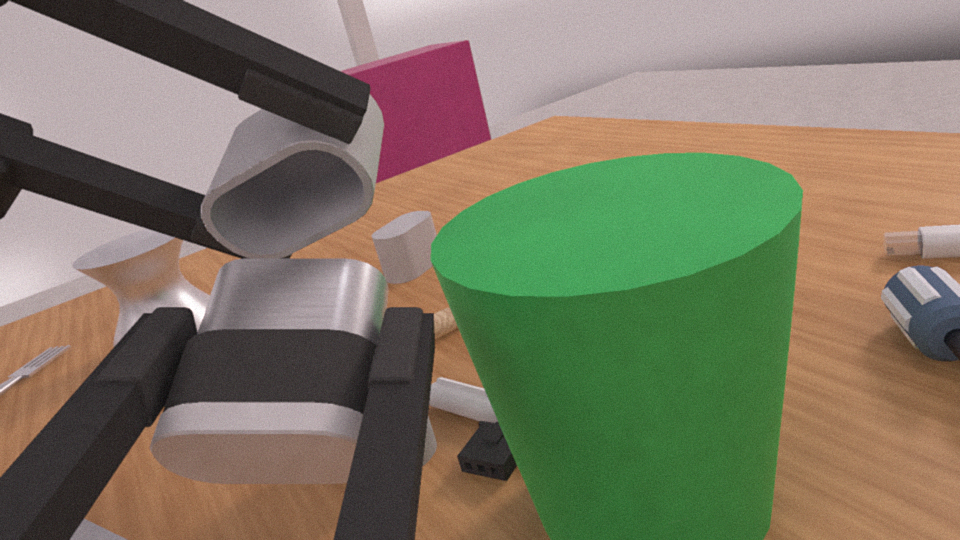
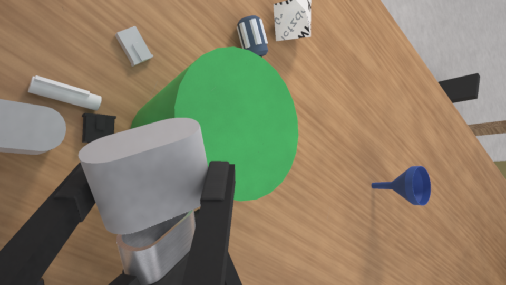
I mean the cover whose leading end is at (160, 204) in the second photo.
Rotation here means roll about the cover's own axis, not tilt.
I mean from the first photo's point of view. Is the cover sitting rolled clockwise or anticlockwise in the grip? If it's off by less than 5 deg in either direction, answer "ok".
Clockwise
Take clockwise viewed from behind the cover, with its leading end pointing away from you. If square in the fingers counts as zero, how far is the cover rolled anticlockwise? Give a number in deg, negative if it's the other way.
30
